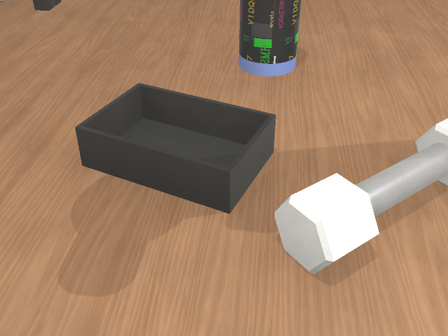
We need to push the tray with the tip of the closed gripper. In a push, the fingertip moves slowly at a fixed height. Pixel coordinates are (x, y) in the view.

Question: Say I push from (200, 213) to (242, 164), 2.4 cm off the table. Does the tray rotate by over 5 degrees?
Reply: Yes.
